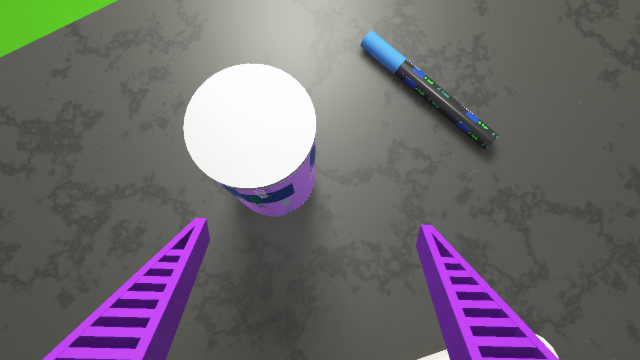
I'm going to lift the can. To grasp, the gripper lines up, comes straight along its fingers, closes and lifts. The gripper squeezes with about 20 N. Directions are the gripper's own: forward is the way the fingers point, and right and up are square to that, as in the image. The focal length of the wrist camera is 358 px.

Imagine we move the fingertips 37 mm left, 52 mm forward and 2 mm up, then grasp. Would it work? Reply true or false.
true
